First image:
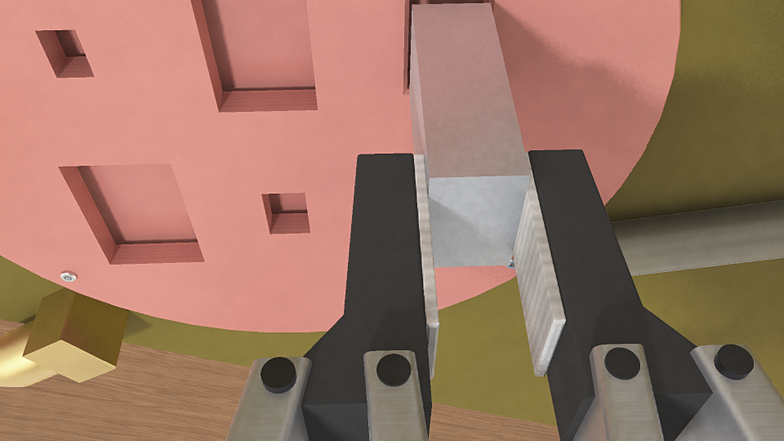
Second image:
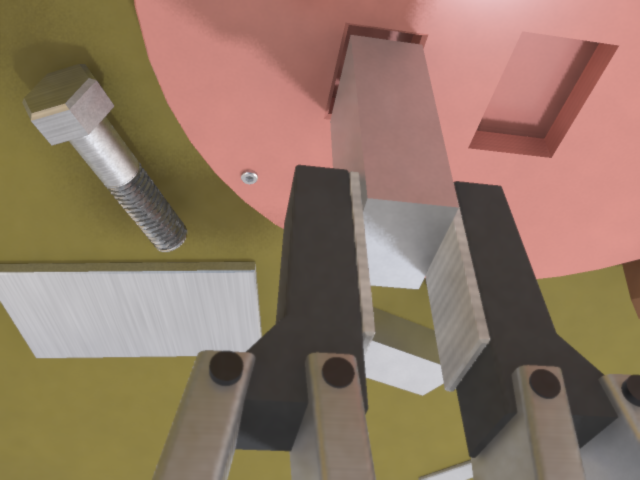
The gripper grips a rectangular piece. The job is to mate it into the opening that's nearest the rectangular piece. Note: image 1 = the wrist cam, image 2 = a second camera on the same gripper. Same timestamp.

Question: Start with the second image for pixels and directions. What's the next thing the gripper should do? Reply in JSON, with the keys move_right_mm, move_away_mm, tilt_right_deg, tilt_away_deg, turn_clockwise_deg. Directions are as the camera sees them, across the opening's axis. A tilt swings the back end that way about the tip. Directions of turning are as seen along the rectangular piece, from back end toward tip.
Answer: {"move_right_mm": 0.0, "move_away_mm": 0.0, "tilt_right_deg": 0, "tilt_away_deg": 0, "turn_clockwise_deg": 0}
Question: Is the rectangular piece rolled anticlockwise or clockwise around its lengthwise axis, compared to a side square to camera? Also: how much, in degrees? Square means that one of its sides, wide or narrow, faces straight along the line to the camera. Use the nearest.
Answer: clockwise, 20°
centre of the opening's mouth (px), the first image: [446, 46]
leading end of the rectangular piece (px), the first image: [447, 52]
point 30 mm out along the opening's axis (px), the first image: [460, 139]
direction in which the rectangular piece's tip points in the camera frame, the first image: [-0.04, -0.77, 0.64]
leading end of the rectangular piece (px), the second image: [373, 85]
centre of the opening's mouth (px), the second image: [373, 79]
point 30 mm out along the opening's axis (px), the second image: [384, 166]
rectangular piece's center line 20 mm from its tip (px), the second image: [381, 142]
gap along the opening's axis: 2.3 mm
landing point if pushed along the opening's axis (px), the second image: [373, 79]
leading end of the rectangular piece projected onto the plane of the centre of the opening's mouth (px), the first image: [446, 46]
